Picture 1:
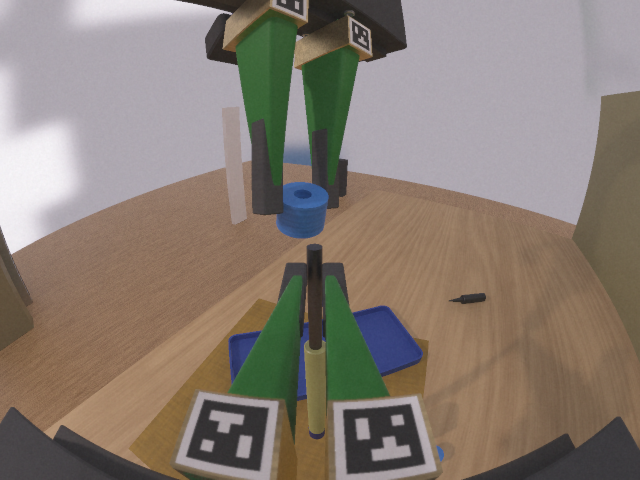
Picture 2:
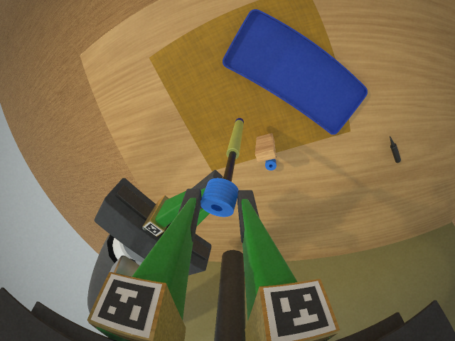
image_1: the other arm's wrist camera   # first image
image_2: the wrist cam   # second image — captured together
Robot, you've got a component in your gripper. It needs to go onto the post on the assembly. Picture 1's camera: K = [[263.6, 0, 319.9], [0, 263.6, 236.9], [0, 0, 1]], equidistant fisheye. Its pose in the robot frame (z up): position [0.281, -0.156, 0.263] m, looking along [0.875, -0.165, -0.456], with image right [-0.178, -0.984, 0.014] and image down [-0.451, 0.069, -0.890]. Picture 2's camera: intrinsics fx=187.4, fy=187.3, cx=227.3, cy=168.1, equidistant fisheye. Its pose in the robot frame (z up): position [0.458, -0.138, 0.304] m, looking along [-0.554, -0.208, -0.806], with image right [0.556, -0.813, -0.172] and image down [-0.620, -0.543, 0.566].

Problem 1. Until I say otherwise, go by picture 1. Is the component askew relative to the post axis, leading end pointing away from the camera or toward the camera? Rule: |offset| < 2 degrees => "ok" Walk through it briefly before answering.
If it were straight, the component would be seen about 71° from end-on
It's seen about 53° from end-on
Its back end leans 71 - 53 = 18° toward the camera, so its leading end points away from the camera
Answer: Away
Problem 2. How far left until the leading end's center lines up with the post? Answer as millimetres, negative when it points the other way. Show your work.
Leading end at x=300, y=223, post at x=314, y=246
Gap along the axis ≈ 8.2 mm
Pushed straight on, it lands at x=300, y=241
Its miss has a component of 13.6 px left
Scale that way ≈ 2.33 px/mm
Offset = 13.6 / 2.33 = 5.8 mm
Answer: -5.8
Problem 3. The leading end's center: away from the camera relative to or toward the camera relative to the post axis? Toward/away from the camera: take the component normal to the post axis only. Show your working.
Picture 1: leading end at x=300, y=223, post at x=314, y=246
Picture 2: leading end at x=223, y=188, post at x=224, y=191
Let g be the gap along the axis, d the offset away from picture 1's camera, and s the offset to the right in picture 1
s ≈ -5.9 mm
In picture 1 it looks 10.0 mm out along the axis: 0.91 g + 0.41 d + 0.01 s = 10.0
In picture 2 it looks -1.6 mm out along the axis: 0.62 g - 0.66 d + 0.42 s = -1.6
Solving: g = 8.2 mm, d = 6.4 mm
Answer: Away
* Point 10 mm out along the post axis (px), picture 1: x=314, y=224
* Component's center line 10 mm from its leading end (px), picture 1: x=301, y=204
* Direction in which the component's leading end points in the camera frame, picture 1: [-0.11, 0.77, 0.63]
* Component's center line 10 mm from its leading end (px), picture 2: x=218, y=201
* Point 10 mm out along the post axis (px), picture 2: x=222, y=200
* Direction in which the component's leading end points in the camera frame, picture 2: [0.24, -0.72, 0.65]
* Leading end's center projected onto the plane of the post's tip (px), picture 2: x=224, y=181
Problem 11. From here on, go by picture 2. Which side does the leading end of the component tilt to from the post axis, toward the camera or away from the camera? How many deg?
18 degrees toward
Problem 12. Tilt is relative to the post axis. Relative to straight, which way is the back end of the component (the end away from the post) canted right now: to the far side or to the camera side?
Far side
